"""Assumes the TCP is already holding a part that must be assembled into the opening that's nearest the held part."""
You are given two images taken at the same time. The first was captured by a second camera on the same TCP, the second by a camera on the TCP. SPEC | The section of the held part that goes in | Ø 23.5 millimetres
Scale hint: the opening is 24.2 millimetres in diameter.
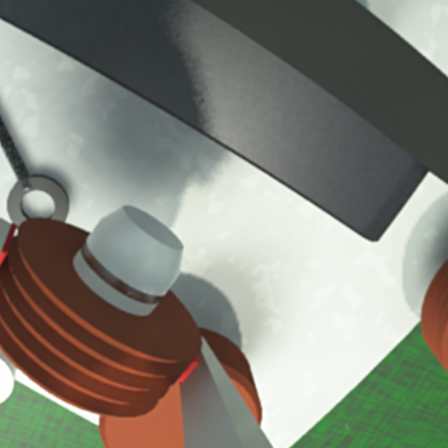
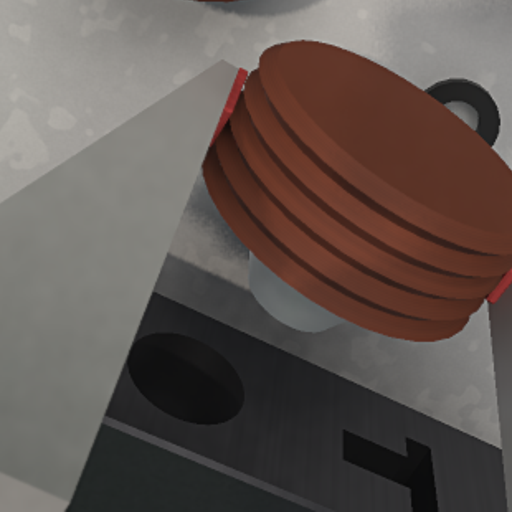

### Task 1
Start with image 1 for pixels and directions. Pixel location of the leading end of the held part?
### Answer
(153, 227)
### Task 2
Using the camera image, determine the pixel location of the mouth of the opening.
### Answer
(241, 146)
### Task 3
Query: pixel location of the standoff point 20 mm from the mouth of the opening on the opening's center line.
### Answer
(196, 213)
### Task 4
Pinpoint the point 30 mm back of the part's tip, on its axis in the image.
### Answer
(87, 320)
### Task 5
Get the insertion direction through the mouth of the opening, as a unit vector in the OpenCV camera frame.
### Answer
[0.51, -0.78, -0.36]
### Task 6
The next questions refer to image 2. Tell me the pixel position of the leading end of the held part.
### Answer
(291, 295)
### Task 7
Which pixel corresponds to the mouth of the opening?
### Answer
(187, 376)
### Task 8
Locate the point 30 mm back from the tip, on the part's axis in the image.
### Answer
(380, 170)
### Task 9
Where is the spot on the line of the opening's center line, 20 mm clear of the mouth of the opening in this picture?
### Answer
(235, 296)
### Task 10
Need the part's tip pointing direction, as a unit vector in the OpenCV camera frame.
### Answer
[-0.55, 0.78, 0.30]
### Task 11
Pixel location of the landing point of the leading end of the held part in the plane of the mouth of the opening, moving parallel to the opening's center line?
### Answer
(223, 406)
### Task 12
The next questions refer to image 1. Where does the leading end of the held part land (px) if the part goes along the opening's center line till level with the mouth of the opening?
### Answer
(215, 132)
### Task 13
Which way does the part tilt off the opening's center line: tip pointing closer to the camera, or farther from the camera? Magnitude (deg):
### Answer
Farther, 4.0 degrees
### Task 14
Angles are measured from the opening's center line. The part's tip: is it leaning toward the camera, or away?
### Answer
away
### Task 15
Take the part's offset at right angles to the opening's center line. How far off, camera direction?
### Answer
6 mm too close to the camera.
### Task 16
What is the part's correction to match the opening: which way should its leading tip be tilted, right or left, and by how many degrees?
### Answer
Left, 1.8 degrees
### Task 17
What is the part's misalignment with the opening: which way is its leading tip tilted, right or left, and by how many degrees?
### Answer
Right, 1.8 degrees
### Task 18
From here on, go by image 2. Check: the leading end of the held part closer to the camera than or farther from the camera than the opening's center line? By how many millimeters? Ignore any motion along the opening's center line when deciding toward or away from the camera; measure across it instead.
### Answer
Closer, 2 mm
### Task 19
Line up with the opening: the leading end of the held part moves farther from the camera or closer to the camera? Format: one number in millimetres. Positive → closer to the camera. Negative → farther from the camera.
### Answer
-2
